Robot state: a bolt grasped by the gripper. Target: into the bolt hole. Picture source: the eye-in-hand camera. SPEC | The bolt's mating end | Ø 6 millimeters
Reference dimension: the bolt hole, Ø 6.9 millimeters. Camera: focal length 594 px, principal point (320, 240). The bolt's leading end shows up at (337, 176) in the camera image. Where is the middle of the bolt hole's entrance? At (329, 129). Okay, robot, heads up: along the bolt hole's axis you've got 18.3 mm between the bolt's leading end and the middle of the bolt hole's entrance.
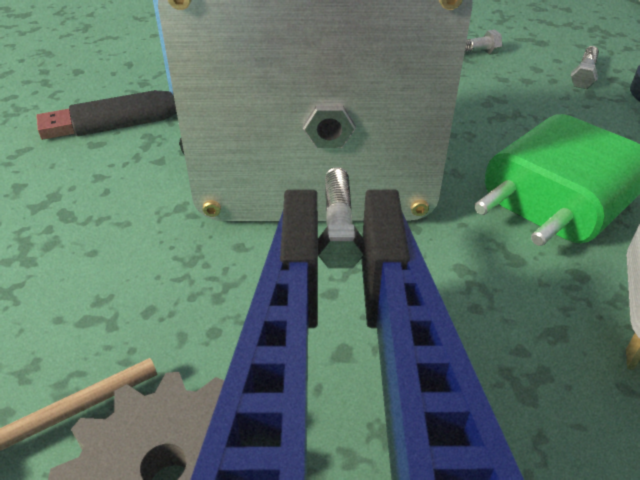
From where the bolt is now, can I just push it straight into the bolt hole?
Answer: No. Move the bolt 1.4 mm to the left and 2.4 mm toward the viewer. Then push it straight in.
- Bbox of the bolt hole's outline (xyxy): [316, 118, 342, 140]
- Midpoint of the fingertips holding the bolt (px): (340, 225)
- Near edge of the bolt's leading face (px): (336, 167)
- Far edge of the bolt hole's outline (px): (329, 140)
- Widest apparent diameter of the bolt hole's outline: 25 px
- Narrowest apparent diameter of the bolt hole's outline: 22 px
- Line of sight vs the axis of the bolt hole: 32°
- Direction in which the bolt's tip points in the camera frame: [-0.01, -0.67, 0.74]
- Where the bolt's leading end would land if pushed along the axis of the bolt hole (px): (335, 136)
